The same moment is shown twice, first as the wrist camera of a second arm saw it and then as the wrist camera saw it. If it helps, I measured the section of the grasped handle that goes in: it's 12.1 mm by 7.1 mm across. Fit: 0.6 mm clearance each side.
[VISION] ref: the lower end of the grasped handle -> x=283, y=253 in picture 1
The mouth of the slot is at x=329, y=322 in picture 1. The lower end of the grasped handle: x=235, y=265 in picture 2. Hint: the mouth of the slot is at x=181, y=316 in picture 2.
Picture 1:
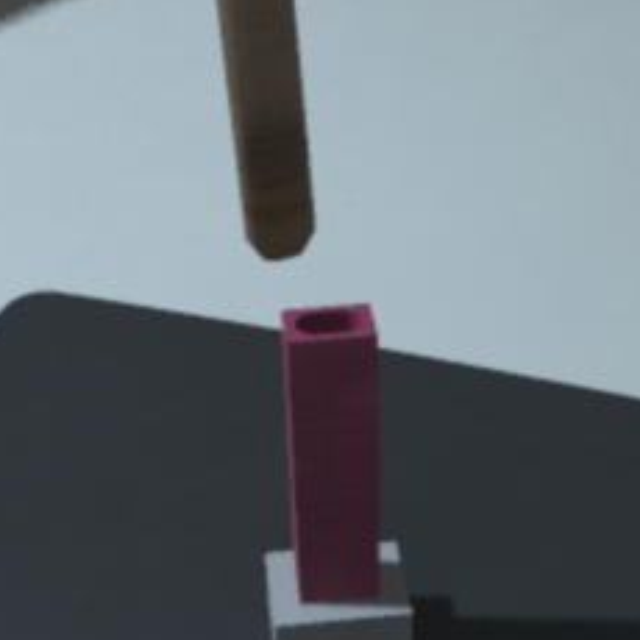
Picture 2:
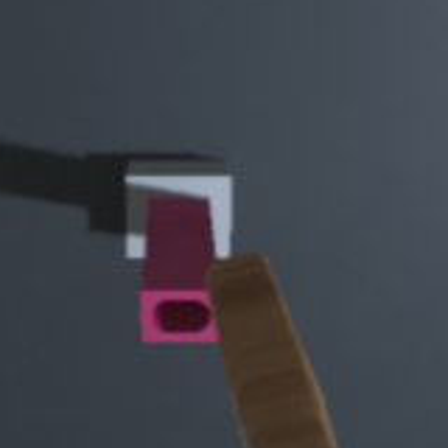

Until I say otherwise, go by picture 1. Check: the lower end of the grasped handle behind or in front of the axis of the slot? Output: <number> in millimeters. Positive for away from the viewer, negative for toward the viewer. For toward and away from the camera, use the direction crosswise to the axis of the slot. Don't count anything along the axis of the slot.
-24

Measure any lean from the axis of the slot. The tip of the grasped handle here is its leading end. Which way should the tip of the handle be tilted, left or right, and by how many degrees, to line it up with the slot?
Left, 3 degrees

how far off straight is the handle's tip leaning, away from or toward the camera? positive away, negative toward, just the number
+2°

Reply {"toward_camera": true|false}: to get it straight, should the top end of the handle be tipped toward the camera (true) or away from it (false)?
{"toward_camera": false}

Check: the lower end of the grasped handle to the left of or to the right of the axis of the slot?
Left

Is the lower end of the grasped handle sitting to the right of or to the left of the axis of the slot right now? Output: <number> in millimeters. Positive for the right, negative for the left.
-8

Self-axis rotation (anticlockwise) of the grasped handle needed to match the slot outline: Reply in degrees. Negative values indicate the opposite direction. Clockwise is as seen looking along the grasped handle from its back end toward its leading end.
-14

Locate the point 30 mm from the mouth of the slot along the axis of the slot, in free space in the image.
x=324, y=180

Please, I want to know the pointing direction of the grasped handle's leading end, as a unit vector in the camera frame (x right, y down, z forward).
[0.10, 0.75, 0.66]

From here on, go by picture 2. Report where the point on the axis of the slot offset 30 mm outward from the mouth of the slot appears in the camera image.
x=182, y=382

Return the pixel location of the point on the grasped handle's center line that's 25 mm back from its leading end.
x=251, y=319

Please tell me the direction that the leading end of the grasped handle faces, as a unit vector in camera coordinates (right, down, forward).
[-0.10, -0.23, 0.97]

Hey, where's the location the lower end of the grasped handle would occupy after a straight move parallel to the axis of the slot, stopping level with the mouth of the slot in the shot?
x=227, y=215

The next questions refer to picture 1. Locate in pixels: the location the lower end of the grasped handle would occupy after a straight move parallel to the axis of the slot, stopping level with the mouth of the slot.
x=290, y=394

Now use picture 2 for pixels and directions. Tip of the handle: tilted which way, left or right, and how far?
3° to the left

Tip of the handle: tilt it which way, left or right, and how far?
3° to the right

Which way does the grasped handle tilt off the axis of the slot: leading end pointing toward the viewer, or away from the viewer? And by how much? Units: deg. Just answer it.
Away, 1°

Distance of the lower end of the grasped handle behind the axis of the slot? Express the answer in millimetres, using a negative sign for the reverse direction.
-23

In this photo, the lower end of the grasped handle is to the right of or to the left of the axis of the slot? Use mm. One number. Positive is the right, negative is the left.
+12
